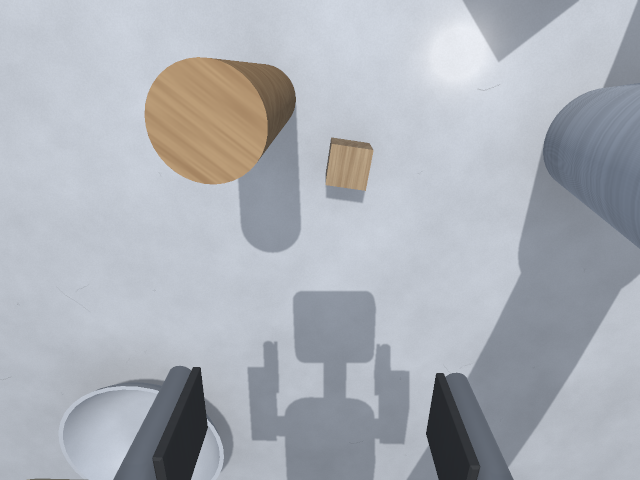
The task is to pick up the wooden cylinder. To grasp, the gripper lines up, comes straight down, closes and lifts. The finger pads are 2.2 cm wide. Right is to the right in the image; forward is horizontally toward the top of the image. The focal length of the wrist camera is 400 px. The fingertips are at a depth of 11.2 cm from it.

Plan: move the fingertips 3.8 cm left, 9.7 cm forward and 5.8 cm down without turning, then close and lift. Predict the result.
A finger catches its edge, and pushes it aside.

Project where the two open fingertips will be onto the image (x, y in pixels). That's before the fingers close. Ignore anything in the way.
[102, 26] and [299, 30]

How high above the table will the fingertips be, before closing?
8.8 cm

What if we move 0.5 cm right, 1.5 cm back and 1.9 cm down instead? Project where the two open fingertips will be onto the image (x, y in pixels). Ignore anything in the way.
[239, 389] and [426, 394]

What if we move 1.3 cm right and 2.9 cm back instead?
[256, 471] and [461, 476]

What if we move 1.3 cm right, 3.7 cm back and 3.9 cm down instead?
[274, 395] and [429, 399]
